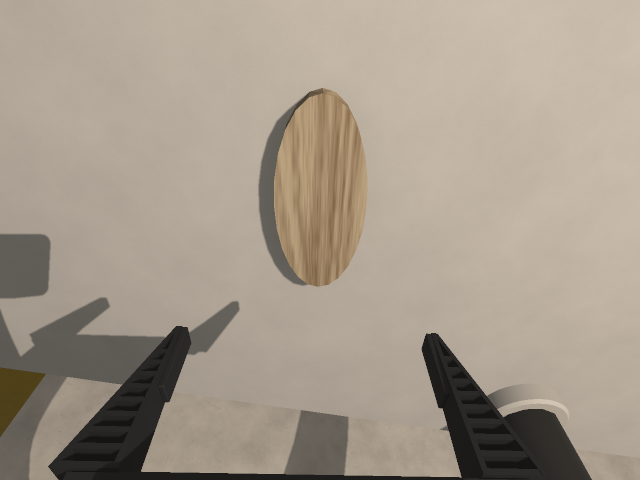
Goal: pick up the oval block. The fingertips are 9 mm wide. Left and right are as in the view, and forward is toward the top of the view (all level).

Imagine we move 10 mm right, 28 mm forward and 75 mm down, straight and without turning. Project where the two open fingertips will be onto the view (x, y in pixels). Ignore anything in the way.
(240, 188) and (416, 194)

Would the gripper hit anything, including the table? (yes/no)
no

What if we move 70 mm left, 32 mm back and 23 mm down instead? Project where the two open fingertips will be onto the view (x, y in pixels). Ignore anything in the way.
(75, 341) and (262, 346)

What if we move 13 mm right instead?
(222, 334) and (454, 340)

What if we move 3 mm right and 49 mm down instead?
(224, 259) and (406, 265)

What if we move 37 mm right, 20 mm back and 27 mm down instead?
(290, 318) and (478, 324)

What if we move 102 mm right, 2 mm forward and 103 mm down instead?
(400, 205) and (545, 210)

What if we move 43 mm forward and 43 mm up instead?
(97, 352) and (495, 362)

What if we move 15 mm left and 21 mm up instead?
(128, 382) and (395, 389)
